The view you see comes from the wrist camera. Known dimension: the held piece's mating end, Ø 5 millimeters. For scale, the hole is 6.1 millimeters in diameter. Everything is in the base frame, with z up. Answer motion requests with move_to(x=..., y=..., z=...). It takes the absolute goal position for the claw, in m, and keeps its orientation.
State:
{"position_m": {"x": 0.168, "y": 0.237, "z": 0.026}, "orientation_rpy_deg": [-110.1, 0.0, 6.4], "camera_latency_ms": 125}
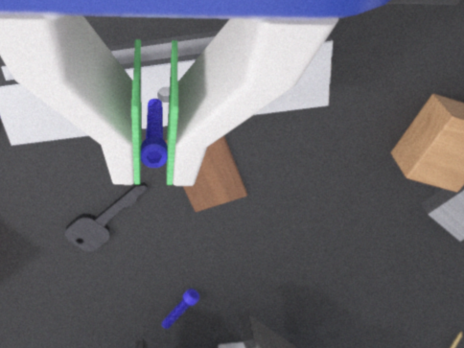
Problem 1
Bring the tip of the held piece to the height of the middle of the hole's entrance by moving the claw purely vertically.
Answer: move_to(x=0.168, y=0.237, z=0.009)

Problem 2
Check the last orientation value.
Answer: [-110.1, 0.0, 6.4]
